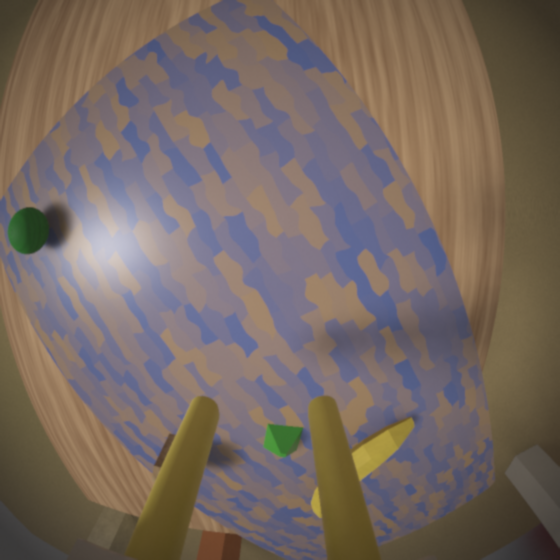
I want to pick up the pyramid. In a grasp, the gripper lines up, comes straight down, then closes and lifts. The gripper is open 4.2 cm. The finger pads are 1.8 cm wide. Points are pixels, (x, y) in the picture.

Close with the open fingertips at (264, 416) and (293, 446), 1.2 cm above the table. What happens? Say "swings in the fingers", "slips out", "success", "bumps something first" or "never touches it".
bumps something first
